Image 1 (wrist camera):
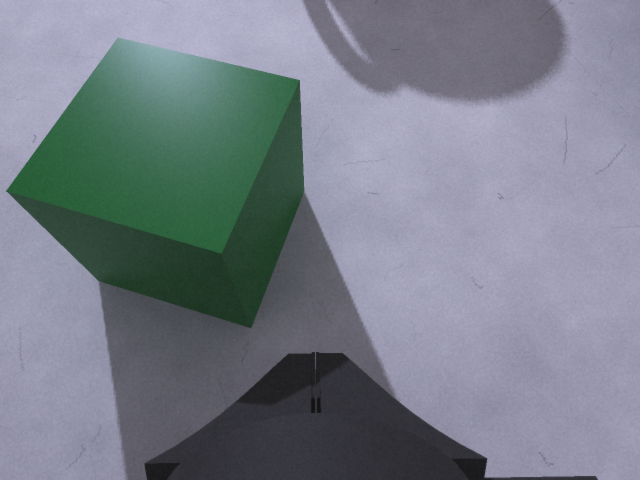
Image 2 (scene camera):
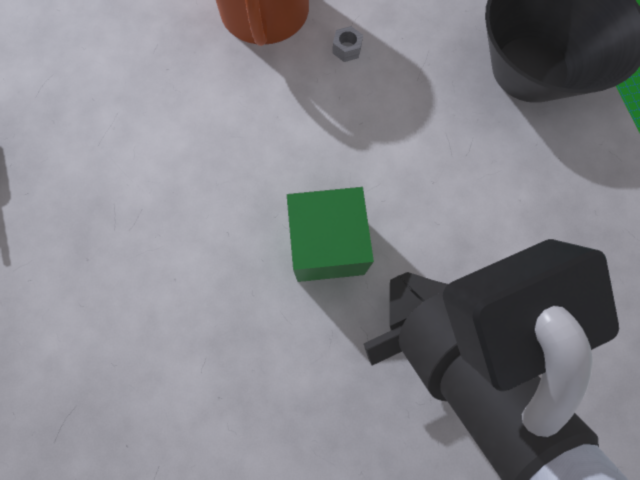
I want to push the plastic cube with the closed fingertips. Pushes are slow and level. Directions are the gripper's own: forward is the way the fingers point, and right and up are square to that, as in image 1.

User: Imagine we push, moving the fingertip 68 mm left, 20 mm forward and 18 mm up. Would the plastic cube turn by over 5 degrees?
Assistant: No

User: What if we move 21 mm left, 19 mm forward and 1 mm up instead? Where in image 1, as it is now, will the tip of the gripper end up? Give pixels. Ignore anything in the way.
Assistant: (248, 324)

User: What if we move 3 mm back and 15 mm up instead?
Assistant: (315, 317)

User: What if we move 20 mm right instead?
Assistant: (386, 359)

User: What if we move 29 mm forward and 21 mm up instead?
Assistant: (314, 252)
